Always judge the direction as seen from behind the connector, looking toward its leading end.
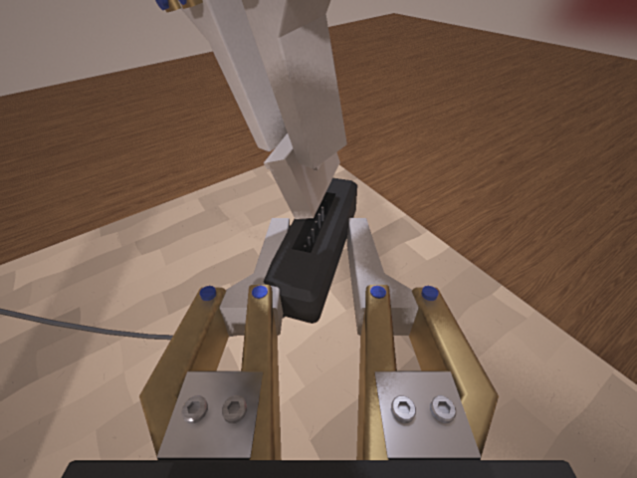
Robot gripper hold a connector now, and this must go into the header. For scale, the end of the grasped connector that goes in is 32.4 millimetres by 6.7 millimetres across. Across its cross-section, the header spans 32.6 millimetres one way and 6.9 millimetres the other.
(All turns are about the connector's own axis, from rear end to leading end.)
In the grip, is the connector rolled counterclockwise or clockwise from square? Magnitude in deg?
30 deg counterclockwise
